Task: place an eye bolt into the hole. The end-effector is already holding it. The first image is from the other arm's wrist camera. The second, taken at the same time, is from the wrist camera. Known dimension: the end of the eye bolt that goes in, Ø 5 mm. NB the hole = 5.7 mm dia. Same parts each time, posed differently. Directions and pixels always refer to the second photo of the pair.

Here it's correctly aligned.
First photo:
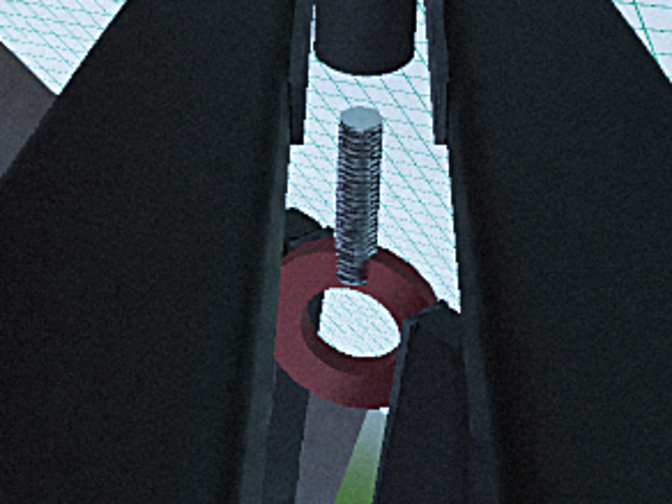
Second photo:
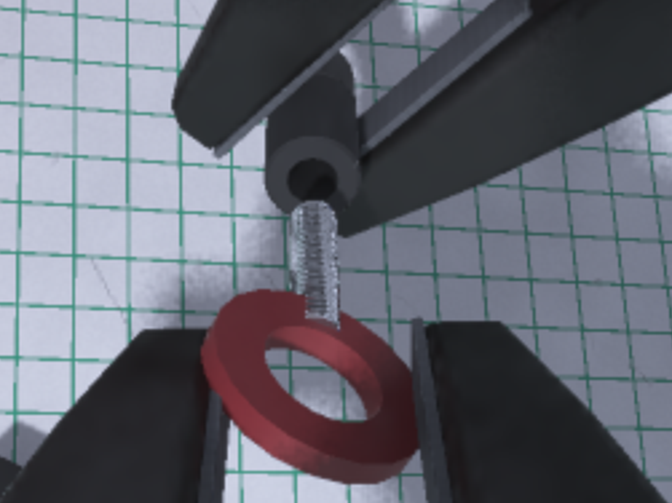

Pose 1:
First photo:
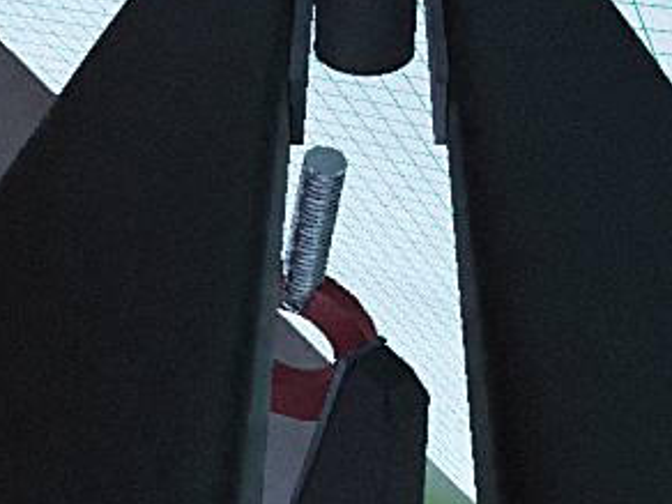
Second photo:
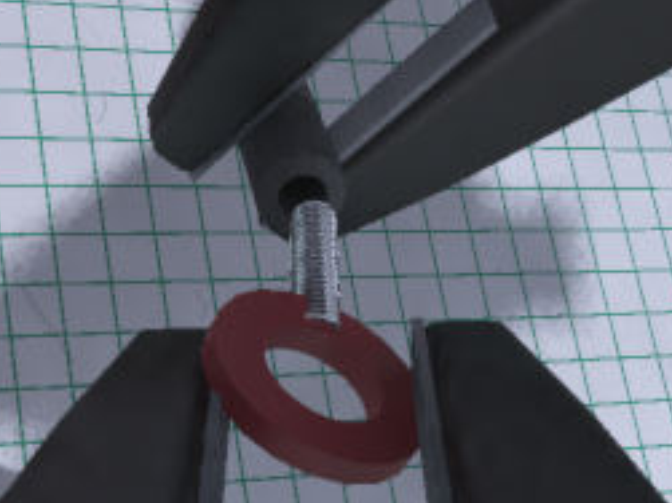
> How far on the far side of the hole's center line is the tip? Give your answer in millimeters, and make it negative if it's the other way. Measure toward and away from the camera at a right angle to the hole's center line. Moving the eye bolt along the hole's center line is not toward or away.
-4.4
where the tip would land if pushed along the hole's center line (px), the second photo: (293, 164)
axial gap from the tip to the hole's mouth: 11.7 mm
